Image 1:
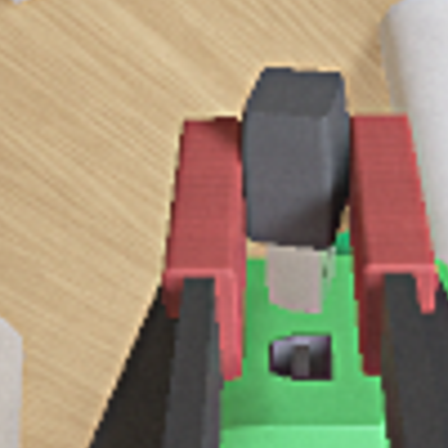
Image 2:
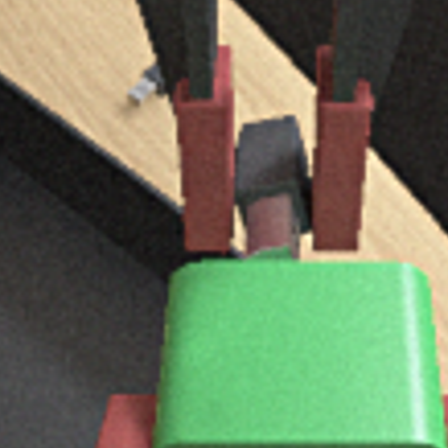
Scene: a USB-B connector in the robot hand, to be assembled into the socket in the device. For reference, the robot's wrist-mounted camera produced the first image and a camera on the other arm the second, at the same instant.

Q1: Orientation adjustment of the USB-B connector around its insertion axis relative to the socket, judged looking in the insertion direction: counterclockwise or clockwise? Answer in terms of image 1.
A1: counterclockwise
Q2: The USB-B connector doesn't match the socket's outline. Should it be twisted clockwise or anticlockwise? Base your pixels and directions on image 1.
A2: anticlockwise
